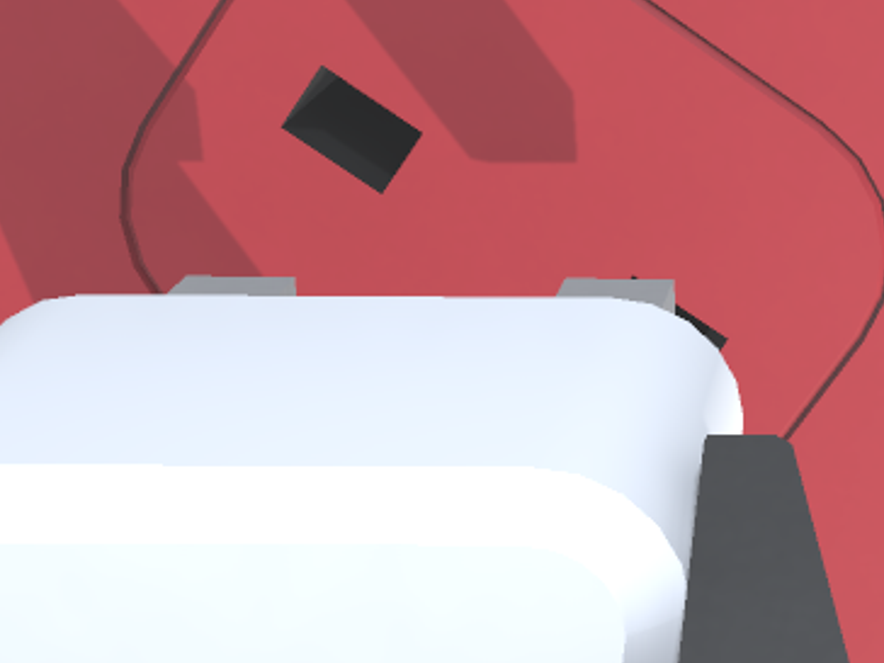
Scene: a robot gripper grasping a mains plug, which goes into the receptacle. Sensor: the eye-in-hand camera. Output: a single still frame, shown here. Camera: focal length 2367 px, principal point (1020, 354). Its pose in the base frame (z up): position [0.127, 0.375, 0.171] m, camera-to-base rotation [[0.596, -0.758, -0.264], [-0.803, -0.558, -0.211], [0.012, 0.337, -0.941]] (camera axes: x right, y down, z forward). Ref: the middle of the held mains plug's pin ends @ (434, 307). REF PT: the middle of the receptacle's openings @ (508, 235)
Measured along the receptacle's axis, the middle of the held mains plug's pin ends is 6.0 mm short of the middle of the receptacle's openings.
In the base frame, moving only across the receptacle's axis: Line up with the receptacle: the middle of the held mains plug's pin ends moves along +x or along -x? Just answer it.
+x

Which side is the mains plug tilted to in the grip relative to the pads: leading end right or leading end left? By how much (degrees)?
left, 0.5 degrees

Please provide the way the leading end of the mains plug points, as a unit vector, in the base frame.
[0.00, 0.00, -1.00]

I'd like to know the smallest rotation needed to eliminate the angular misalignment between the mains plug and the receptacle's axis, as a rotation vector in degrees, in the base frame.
[0, 0, 0]

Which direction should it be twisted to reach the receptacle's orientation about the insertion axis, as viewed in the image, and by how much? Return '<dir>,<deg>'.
clockwise,36.1

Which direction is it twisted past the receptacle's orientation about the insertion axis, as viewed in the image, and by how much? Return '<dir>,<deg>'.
counterclockwise,36.1

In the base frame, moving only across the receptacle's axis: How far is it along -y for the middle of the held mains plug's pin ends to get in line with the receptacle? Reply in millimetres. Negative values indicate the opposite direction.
1.1

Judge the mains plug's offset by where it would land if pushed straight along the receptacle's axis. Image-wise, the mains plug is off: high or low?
Low

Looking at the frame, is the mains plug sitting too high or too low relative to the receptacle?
Too low

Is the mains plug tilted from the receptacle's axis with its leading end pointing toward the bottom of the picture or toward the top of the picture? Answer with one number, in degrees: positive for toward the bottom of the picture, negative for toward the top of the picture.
-0.2

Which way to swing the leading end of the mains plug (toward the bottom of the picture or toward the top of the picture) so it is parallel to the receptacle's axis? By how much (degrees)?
down, 0.2 degrees

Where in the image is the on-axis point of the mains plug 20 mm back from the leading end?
(346, 434)

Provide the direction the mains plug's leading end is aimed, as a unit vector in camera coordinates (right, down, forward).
[-0.01, -0.34, 0.94]

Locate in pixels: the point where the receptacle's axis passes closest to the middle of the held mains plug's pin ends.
(488, 265)

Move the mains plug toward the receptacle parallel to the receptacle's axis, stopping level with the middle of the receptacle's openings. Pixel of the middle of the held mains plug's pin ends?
(456, 276)

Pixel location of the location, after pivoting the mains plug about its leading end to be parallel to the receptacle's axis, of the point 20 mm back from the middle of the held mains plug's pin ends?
(347, 433)
